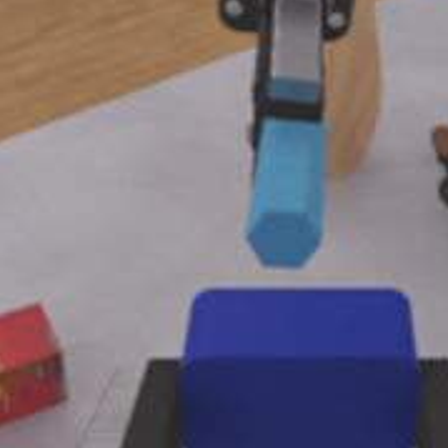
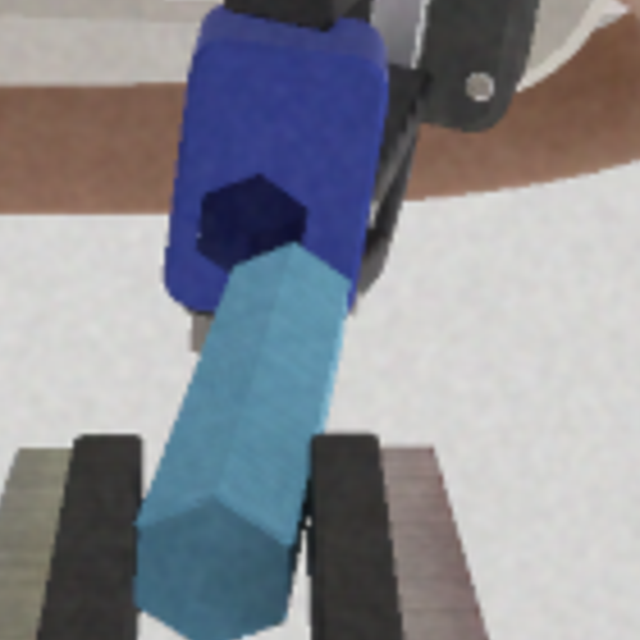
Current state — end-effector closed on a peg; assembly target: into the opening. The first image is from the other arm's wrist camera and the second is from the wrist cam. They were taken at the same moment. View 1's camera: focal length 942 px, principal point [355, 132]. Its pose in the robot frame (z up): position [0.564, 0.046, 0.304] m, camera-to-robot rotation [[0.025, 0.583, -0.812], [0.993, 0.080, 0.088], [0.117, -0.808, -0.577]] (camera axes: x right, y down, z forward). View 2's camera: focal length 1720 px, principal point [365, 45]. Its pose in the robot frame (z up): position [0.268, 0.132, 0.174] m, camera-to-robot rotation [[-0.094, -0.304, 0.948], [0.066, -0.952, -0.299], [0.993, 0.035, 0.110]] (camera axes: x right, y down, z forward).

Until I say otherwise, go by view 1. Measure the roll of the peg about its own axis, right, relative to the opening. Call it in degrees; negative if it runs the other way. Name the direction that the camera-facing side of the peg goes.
3

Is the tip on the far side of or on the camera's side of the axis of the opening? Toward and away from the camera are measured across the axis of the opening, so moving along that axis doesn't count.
camera's side

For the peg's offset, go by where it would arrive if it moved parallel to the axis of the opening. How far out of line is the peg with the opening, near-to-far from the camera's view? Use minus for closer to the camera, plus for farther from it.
-5 mm

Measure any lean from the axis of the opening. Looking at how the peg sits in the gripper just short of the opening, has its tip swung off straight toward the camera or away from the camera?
Its tip has swung 5° toward the camera.

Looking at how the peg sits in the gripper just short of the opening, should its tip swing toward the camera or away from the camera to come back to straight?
Its tip should swing 5° away from the camera.

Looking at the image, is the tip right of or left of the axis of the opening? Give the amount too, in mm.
right, 2 mm

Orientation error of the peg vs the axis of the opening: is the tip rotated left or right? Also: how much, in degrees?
left, 2 degrees

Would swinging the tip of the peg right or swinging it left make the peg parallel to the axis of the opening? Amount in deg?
right, 2 degrees
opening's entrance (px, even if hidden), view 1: [267, 347]
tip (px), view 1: [283, 240]
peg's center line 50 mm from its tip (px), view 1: [295, 124]
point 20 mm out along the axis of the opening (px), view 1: [272, 269]
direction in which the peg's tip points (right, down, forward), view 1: [0.01, 0.43, -0.90]
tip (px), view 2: [289, 303]
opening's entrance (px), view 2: [251, 229]
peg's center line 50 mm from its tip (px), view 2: [215, 560]
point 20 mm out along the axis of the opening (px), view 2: [242, 303]
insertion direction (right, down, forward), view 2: [-0.01, -0.30, 0.95]
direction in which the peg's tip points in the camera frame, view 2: [0.07, -0.26, 0.96]
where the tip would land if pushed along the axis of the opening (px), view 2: [294, 220]
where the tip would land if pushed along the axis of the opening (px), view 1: [278, 325]

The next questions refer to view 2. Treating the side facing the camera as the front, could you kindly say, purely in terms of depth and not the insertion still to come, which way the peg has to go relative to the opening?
Toward the back

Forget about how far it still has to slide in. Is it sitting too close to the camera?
Yes
